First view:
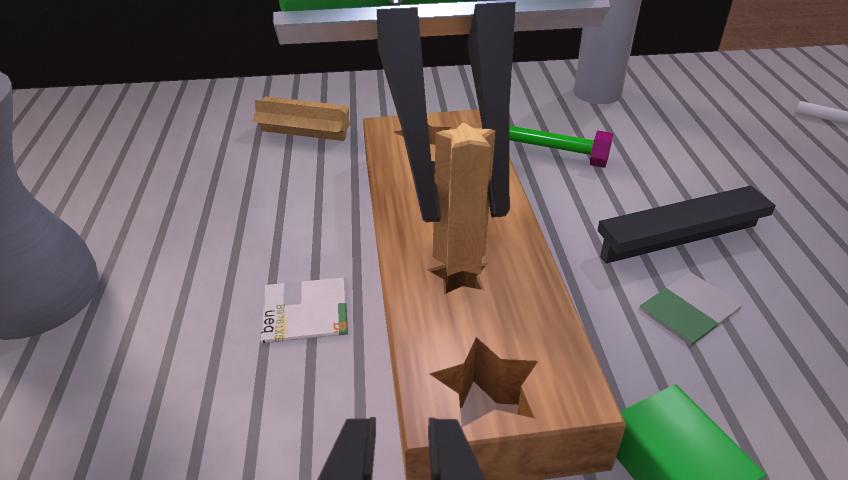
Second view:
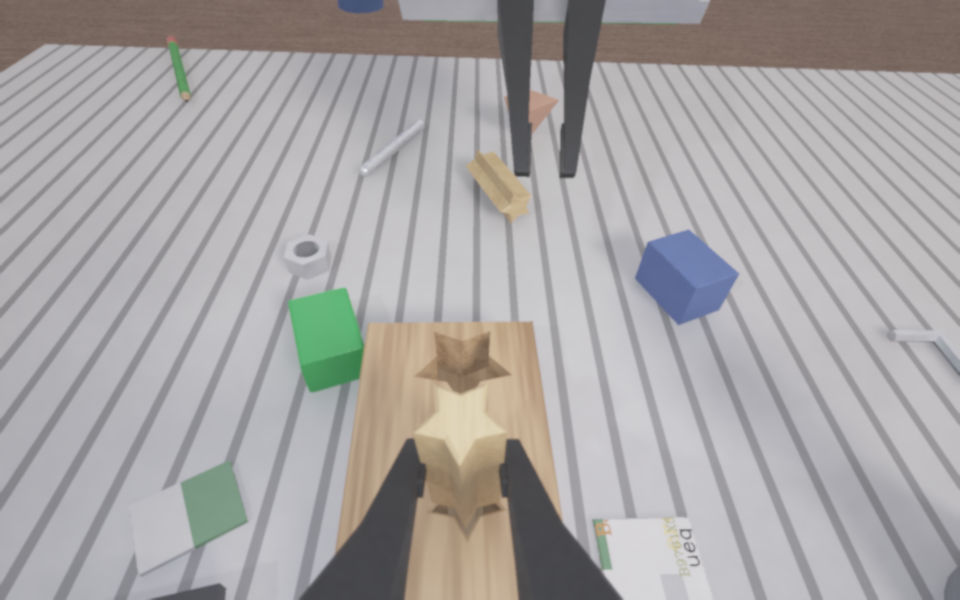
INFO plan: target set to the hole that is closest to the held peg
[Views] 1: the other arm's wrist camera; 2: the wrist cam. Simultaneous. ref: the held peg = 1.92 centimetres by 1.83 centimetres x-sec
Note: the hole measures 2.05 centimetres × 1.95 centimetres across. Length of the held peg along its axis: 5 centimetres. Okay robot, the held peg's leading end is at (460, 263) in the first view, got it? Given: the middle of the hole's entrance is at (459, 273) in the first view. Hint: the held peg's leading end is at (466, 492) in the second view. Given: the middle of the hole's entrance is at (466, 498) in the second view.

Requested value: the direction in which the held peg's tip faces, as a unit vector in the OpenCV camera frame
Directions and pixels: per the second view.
[0.00, 0.61, 0.79]

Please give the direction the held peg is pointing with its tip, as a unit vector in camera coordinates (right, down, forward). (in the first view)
[-0.01, 0.83, 0.56]

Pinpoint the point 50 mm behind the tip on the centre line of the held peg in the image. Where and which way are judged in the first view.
(467, 134)

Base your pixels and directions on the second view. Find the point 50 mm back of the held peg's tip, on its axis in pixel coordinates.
(460, 417)

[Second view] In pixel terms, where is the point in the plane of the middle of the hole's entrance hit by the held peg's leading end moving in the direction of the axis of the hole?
(465, 498)

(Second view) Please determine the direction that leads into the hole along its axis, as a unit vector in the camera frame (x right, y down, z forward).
[-0.03, 0.69, 0.73]

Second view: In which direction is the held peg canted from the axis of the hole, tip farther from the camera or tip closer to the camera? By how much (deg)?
Farther, 6°

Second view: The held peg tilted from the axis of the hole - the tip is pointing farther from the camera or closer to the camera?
Farther

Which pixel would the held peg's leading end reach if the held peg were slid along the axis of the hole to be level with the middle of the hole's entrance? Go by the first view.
(460, 273)

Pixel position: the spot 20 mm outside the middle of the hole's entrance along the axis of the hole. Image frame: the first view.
(460, 230)

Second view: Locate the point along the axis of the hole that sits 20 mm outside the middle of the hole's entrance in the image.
(467, 467)

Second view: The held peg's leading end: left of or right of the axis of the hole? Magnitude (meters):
0.000 m

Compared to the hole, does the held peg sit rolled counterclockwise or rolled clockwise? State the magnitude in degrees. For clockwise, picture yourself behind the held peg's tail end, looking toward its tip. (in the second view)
Clockwise, 2°

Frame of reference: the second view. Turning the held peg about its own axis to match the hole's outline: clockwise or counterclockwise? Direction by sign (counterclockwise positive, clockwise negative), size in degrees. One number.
2

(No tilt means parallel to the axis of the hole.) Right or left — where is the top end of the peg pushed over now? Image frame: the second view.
It is pushed over to the left.

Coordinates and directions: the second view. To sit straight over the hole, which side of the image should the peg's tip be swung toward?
Left

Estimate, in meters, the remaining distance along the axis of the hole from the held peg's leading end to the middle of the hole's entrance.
0.005 m

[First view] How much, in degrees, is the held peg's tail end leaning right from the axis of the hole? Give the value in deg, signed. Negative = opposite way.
1

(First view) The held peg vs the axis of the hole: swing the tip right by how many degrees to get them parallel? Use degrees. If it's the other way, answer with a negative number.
1
